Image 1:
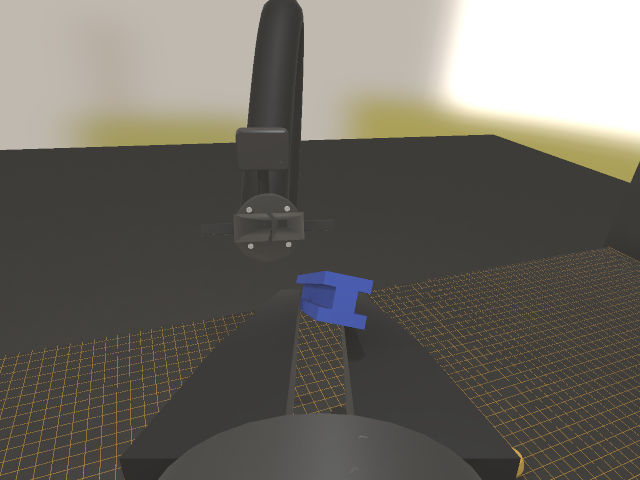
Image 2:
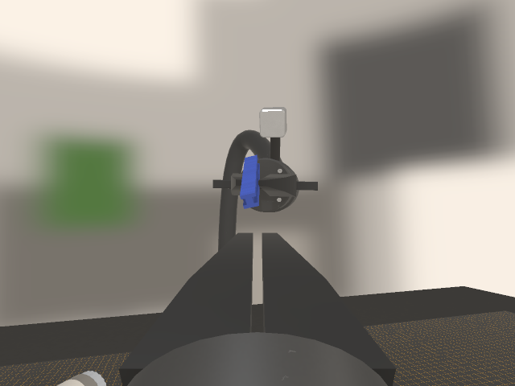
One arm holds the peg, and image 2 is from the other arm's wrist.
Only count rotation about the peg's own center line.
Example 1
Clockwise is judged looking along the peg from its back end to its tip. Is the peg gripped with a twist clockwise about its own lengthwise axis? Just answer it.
yes
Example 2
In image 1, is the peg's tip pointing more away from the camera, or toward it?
away
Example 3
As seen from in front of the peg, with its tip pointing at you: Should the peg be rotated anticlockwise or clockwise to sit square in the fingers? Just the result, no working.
clockwise
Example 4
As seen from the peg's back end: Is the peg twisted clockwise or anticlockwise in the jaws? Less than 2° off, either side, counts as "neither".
clockwise
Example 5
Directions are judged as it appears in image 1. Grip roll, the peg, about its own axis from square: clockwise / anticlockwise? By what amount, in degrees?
clockwise, 11.4°
